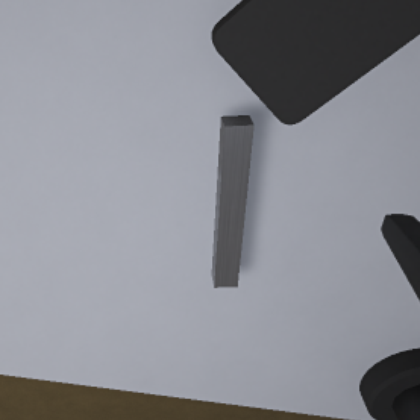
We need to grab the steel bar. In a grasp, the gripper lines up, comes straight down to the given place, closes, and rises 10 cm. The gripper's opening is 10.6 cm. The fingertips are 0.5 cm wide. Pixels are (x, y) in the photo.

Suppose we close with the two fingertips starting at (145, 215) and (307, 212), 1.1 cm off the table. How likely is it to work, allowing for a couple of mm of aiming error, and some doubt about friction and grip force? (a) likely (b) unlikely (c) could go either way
c
